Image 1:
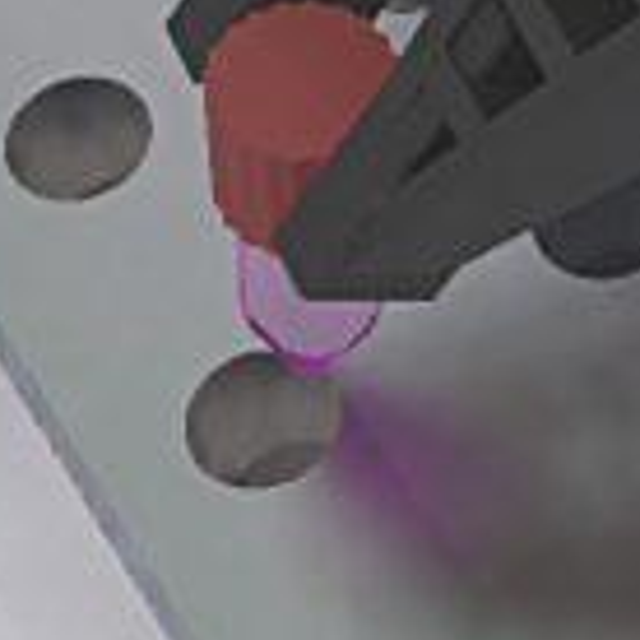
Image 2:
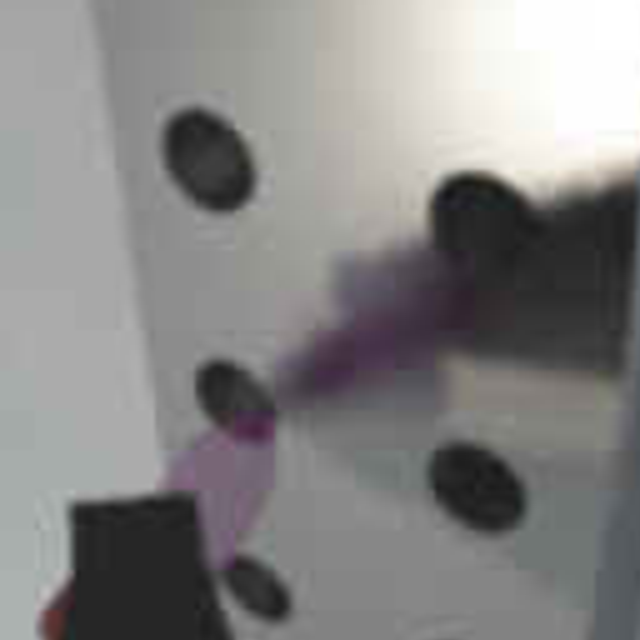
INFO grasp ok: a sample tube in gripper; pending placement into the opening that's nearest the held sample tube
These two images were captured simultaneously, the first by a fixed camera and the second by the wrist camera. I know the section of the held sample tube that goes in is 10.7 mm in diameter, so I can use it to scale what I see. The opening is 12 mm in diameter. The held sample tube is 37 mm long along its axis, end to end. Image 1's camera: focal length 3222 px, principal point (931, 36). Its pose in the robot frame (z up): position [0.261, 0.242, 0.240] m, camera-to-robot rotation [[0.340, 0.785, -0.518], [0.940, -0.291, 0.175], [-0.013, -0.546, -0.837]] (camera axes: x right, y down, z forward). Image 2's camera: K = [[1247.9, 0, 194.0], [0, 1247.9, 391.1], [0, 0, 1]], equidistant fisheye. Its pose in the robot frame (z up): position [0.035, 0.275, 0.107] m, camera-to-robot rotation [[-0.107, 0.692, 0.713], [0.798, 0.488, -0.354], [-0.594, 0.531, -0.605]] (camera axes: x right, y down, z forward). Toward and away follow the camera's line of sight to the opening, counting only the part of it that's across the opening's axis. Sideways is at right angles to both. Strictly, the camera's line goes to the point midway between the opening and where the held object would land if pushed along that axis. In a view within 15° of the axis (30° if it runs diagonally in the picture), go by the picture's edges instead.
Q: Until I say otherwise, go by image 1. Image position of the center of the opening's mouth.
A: (262, 418)

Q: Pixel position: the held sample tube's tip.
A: (315, 361)

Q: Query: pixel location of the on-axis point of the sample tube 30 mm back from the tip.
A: (305, 137)

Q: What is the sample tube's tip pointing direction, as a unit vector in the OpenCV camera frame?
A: [-0.13, 0.60, 0.79]

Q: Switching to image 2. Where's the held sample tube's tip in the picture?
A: (265, 419)

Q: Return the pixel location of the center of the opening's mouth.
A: (235, 402)

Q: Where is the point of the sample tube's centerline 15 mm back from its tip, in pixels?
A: (204, 506)

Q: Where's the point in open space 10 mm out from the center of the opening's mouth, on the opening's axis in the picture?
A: (183, 451)

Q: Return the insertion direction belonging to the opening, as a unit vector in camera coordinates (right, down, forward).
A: [0.59, -0.53, 0.60]

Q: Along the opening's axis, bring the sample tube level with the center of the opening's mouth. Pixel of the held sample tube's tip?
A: (274, 410)

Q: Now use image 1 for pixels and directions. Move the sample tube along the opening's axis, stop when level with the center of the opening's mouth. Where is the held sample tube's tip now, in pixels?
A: (320, 372)

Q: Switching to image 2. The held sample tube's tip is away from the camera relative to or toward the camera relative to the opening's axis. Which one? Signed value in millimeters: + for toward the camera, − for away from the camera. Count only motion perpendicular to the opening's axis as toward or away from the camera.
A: +4.1

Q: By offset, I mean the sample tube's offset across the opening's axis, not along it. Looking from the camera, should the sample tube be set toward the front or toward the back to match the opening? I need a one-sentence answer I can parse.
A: It should be set toward the back.

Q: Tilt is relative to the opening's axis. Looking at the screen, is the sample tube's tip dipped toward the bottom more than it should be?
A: No

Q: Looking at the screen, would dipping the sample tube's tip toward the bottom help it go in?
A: Yes

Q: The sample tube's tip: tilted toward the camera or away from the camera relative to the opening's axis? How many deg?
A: away, 5 degrees

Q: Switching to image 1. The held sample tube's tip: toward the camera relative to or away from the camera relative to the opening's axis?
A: away

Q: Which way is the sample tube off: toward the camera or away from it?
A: Away from the camera, 1.8 mm.
